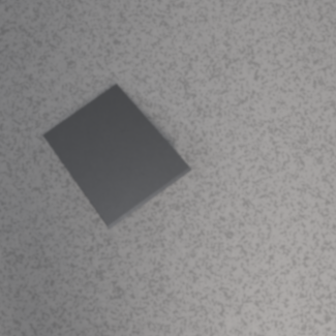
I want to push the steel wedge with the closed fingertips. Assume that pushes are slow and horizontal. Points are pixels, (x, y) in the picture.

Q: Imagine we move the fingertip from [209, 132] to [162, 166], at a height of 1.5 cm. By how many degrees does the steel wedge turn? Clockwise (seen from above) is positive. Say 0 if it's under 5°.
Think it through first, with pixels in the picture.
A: In the picture, it goes mostly left.
The center of mass is at [120, 163].
The push's line passes below the center of mass.
Pushing left, below the center of mass, turns it clockwise.
Answer: 20
